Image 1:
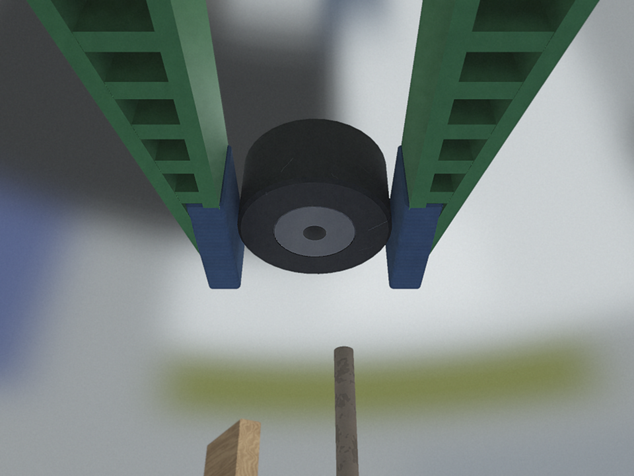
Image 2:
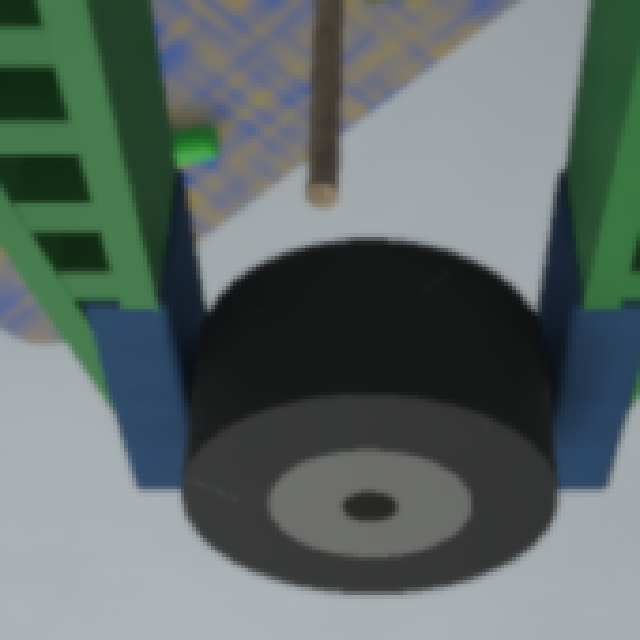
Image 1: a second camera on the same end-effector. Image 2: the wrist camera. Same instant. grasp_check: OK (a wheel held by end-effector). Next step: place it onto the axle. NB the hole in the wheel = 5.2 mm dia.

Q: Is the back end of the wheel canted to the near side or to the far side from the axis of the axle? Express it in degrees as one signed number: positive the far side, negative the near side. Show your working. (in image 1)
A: Leading end at [314, 233]
10 mm back along its center line: [315, 199]
If it were straight, that would be at [314, 199]
The difference has a component of 0.0 px to the near side
At about 2.87 px/mm, that's 0.0 / 2.87 = 0.0 mm
Its back end leans asin(0.0 / 10) = 0° that way
So: 0

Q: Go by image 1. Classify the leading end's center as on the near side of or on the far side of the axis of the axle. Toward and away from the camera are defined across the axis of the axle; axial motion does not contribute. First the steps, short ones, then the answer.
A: Image 1: leading end at [314, 233], axle at [343, 350]
Image 2: leading end at [371, 351], axle at [322, 196]
Let g be the gap along the axis, d the offset away from image 1's camera, and s the offset to the right in image 1
s ≈ -5.7 mm
In image 1 it looks 25.6 mm out along the axis: 0.9 g - 0.44 d - 0.01 s = 25.6
In image 2 it looks 15.0 mm out along the axis: 0.7 g + 0.72 d + 0.03 s = 15.0
Solving: g = 26.2 mm, d = -4.4 mm
So: Near side

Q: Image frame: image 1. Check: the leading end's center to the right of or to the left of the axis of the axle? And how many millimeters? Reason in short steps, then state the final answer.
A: Leading end at [314, 233], axle at [343, 350]
Gap along the axis ≈ 26.2 mm
Pushed straight on, it lands at [314, 340]
Its miss has a component of 29.2 px left
Scale that way ≈ 5.12 px/mm
Offset = 29.2 / 5.12 = 5.7 mm
So: Left, 5.7 mm
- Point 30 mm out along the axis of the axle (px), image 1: [339, 231]
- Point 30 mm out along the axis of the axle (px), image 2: [314, 407]
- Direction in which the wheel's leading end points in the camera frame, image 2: [0.01, -0.79, 0.61]
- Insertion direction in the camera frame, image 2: [0.00, -0.79, 0.61]
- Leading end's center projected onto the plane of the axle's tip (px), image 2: [372, 169]
